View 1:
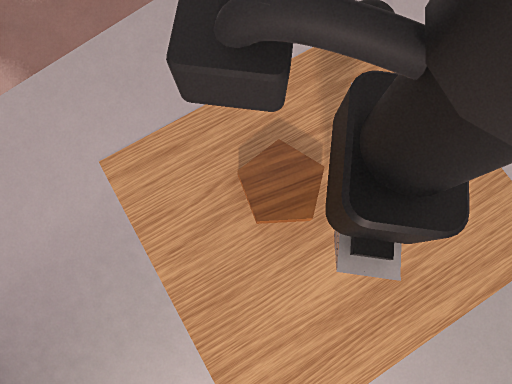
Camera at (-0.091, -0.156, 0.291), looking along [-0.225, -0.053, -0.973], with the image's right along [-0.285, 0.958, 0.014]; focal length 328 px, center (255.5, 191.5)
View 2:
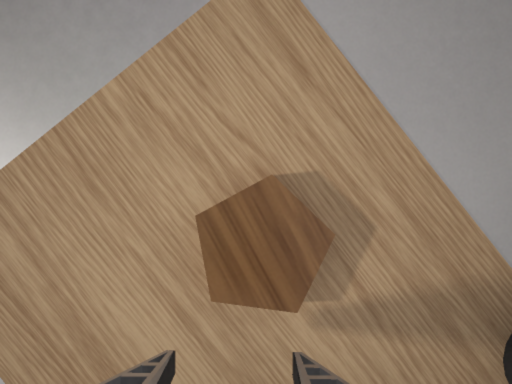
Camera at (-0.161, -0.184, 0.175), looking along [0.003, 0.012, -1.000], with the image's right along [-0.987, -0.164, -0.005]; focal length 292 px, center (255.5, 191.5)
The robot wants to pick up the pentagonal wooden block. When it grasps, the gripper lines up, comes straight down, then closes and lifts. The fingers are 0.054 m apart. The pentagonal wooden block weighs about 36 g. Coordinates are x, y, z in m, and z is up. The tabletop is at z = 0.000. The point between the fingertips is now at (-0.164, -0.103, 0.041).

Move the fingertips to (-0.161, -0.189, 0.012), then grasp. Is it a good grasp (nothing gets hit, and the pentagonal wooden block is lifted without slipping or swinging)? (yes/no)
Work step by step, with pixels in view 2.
Open fingertips: (209, 178) and (306, 179)
Their height above the table: 0.012 m
Way in: clear.
The fingers overlap it by 0.004 m from their tips.
They meet a corner or a slope.
That's too steep for friction to hold.
Answer: no
